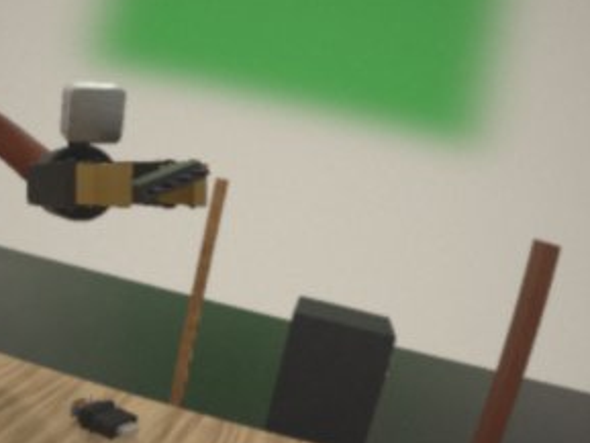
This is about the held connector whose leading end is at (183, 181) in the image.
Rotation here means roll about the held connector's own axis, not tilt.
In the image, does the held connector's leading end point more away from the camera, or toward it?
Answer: Toward

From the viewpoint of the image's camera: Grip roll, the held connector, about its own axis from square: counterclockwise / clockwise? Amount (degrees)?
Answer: Counterclockwise, 21°

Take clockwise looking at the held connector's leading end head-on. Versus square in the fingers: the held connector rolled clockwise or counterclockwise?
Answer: Counterclockwise

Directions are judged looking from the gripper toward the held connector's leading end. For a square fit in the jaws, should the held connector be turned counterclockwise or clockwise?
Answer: Counterclockwise
